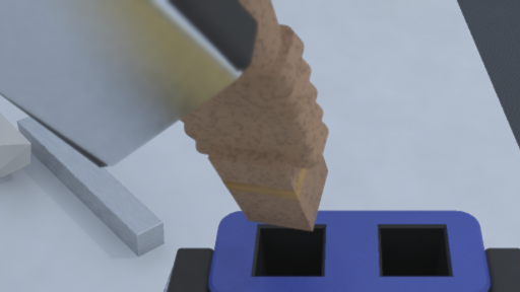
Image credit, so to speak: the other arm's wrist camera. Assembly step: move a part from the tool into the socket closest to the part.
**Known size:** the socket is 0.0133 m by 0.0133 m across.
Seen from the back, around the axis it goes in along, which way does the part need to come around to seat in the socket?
Counterclockwise
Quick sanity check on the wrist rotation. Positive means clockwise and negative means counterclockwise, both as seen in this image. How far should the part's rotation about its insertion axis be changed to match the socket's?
-14°
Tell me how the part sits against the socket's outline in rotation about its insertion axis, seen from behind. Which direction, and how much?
Clockwise, 14 degrees
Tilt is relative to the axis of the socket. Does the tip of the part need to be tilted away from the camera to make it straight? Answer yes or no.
no
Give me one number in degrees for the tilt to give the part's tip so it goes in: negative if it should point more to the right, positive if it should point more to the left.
+10°
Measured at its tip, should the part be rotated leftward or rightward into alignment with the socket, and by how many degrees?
Leftward, 10°
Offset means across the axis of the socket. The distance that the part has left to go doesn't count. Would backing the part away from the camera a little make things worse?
Yes
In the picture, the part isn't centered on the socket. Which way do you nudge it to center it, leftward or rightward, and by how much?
Leftward, 0.9 mm
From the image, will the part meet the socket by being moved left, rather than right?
Yes
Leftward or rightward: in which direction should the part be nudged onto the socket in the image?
Leftward
